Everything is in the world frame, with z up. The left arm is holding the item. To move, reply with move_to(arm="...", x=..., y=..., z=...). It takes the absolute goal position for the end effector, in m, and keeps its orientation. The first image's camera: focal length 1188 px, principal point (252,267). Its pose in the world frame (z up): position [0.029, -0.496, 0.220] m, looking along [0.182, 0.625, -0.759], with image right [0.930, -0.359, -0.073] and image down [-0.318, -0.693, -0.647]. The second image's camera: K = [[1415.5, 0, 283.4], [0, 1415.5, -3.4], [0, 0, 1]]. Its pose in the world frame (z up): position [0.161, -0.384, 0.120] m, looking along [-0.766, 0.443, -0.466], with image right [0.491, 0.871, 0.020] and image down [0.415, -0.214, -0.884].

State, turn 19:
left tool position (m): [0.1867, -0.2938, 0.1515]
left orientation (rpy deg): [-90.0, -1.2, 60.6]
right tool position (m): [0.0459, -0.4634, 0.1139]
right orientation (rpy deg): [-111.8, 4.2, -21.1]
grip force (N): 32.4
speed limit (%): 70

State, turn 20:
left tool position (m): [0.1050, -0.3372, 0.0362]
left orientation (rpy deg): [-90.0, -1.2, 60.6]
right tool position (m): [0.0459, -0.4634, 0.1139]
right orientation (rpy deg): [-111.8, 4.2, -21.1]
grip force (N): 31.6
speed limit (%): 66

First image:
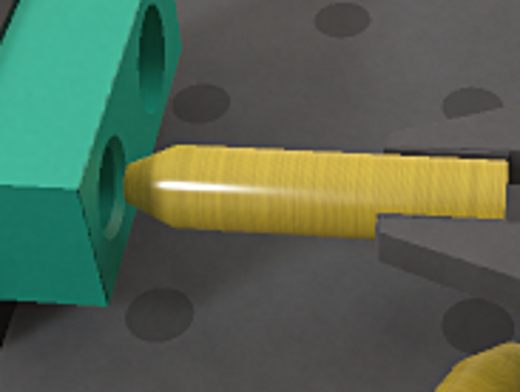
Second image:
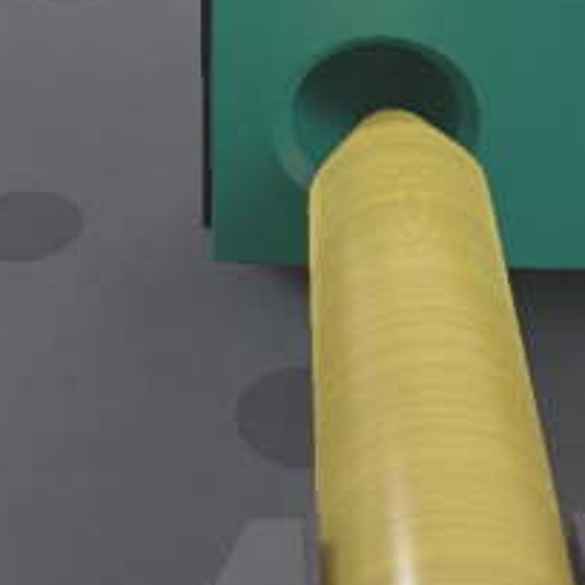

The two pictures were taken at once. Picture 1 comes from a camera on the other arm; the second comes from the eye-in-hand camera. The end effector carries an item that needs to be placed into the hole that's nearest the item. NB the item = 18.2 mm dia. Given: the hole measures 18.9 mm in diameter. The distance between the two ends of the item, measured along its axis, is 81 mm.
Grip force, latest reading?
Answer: 31.6 N
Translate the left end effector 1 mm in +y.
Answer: move_to(arm="left", x=0.1050, y=-0.3362, z=0.0362)
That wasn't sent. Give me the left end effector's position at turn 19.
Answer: [0.1867, -0.2938, 0.1515]
